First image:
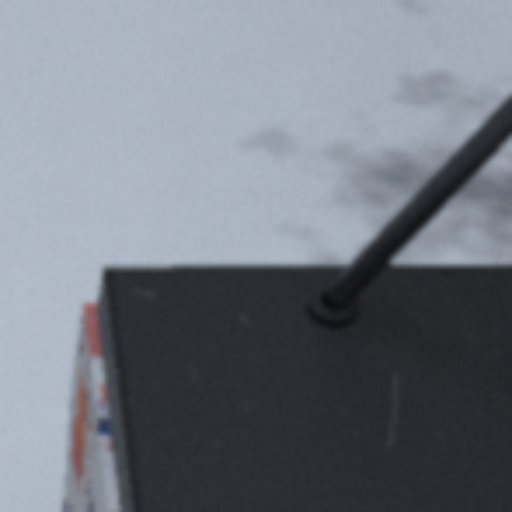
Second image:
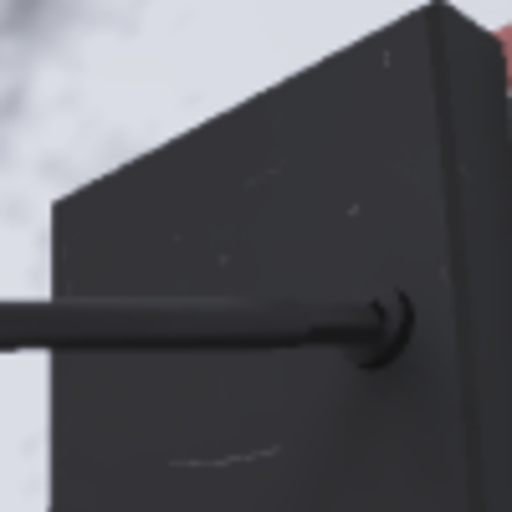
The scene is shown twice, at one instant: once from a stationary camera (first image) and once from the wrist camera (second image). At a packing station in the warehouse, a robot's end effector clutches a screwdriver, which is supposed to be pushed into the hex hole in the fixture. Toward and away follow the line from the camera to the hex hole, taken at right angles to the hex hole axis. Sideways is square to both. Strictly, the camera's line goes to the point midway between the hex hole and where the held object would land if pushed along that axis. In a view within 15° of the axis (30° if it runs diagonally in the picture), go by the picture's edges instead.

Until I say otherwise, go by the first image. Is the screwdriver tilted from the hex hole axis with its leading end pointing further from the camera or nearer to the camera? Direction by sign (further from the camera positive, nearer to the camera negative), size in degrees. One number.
5

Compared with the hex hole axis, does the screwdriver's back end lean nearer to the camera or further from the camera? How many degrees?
nearer, 5°

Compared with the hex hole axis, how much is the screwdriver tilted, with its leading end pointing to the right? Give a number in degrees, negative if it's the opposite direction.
-20

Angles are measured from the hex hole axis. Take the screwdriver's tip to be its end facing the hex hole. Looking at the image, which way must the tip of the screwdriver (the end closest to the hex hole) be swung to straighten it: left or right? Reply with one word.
right

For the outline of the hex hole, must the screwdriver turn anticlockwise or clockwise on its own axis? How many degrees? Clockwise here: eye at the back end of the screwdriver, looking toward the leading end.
Can't tell exactly from this view: probably between 8° clockwise and 26° anticlockwise. A closer look or another angle would help.
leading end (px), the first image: [338, 295]
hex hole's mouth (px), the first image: [333, 300]
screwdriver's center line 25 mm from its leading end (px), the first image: [411, 219]
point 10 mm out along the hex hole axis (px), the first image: [343, 259]
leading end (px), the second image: [367, 324]
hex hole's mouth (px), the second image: [368, 322]
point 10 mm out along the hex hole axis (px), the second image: [303, 286]
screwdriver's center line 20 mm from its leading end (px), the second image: [214, 324]
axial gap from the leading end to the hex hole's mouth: 1 mm
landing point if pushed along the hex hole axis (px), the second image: [372, 327]
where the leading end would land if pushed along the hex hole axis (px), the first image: [337, 298]

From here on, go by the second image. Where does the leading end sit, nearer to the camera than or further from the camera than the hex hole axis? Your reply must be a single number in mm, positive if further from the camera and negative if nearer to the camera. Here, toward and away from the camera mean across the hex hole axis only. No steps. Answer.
-1
